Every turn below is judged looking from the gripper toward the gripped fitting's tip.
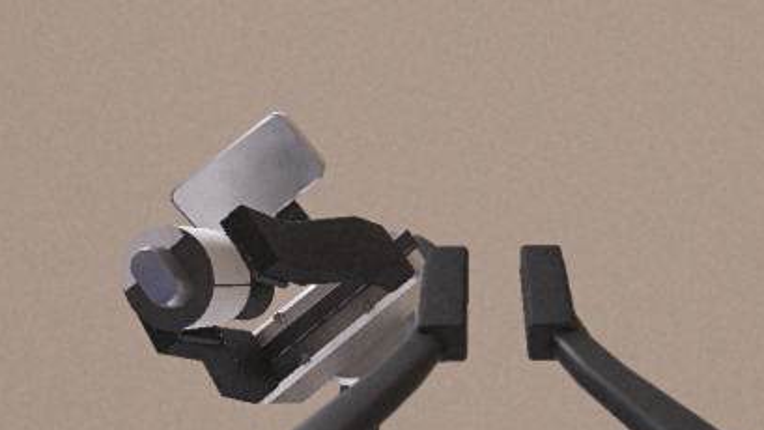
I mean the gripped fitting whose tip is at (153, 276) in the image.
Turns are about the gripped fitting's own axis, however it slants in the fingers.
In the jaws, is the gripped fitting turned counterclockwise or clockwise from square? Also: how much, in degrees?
clockwise, 5°
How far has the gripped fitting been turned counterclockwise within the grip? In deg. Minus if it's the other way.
-5
